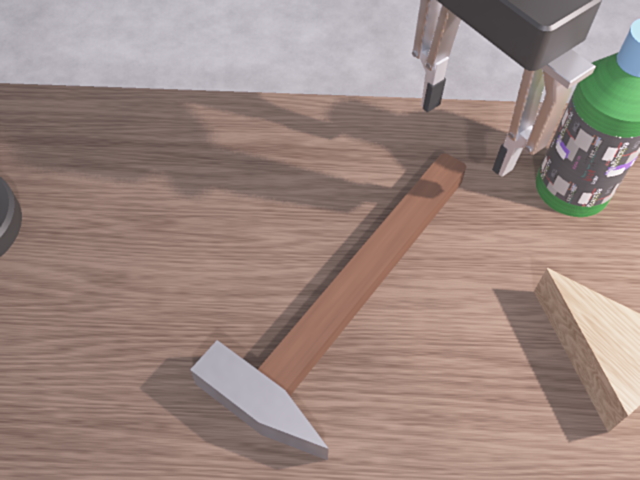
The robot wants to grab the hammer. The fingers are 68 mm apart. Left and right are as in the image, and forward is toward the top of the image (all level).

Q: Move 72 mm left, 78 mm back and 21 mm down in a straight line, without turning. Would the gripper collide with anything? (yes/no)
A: no
